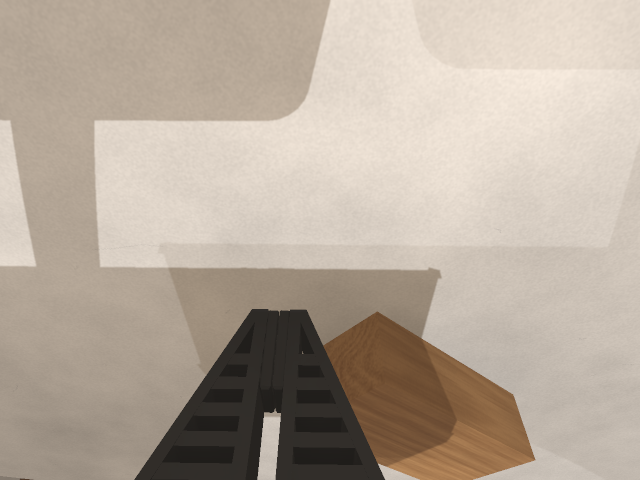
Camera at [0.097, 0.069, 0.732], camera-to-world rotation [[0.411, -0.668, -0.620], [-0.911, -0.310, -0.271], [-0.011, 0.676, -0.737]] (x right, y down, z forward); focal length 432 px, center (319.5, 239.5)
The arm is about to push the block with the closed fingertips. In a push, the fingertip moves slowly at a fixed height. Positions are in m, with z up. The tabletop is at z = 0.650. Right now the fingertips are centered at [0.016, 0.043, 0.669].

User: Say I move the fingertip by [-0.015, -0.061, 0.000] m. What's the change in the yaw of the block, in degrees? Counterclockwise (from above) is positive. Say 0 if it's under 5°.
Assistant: -30
